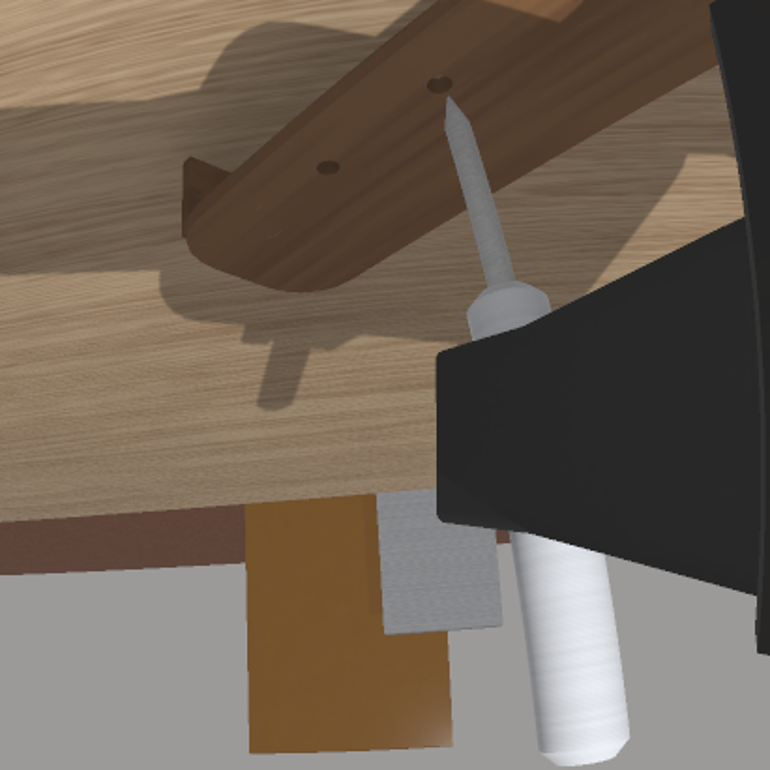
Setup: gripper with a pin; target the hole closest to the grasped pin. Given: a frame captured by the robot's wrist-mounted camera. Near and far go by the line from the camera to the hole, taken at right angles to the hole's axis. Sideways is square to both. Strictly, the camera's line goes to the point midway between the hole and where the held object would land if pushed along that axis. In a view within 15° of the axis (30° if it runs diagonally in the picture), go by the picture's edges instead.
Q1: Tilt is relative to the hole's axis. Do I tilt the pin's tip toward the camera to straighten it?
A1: No.
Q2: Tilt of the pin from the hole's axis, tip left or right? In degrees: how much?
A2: 4° left
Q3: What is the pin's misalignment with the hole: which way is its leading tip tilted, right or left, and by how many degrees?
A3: Left, 4 degrees
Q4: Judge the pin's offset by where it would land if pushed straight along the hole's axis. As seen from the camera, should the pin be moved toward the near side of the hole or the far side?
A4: far
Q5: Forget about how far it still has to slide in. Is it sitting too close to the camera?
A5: Yes
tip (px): [448, 97]
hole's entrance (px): [439, 84]
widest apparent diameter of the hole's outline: 26 px
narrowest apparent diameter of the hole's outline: 18 px
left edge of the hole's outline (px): [427, 87]
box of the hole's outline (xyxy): [427, 75, 452, 93]
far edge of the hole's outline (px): [441, 93]
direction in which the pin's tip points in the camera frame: [-0.09, -0.96, 0.28]
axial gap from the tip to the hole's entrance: 7 mm
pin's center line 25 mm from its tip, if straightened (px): [476, 227]
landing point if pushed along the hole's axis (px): [441, 66]
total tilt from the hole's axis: 4°
